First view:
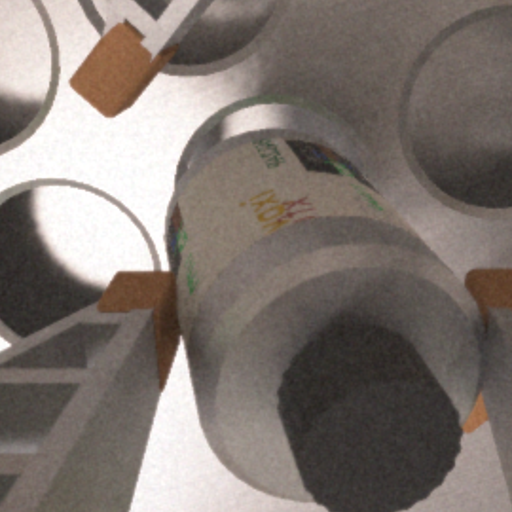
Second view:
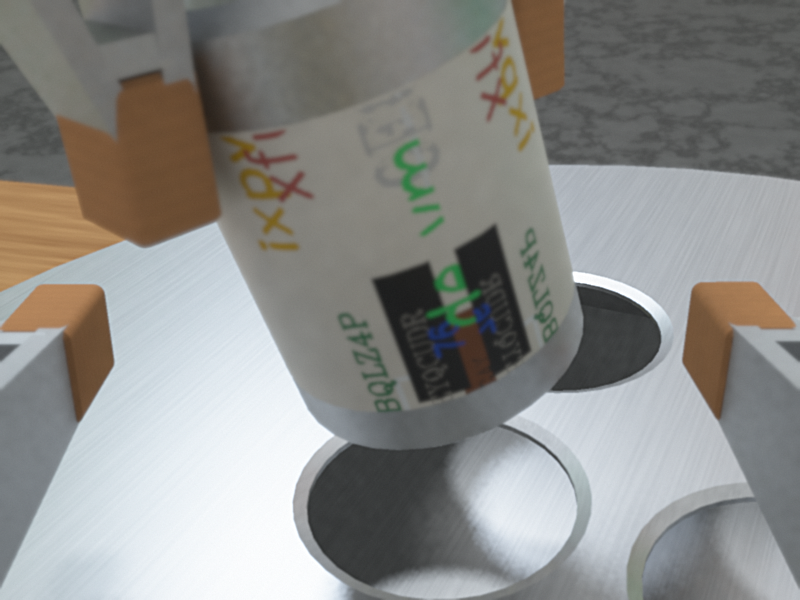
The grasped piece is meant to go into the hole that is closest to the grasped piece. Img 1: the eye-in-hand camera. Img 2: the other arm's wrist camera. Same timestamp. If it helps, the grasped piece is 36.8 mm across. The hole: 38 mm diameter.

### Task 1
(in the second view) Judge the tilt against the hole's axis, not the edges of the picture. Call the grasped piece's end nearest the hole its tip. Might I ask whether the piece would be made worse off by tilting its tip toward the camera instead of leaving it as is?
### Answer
No
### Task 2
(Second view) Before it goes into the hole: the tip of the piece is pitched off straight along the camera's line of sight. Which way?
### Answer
Away from the lens
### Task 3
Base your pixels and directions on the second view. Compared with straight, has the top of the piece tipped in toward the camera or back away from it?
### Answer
It has tipped 6 degrees in toward the camera.
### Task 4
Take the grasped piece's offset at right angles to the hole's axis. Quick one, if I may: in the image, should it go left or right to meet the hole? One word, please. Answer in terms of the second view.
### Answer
left
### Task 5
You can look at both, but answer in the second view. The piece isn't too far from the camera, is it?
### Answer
No, it isn't.
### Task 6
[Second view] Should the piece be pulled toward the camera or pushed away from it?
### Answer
pushed
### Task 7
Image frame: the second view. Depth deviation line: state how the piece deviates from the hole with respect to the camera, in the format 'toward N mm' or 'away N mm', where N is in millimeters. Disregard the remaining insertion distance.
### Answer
toward 1 mm
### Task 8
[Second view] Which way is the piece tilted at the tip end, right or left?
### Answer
Right
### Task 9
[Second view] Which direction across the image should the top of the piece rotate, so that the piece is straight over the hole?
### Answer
Right
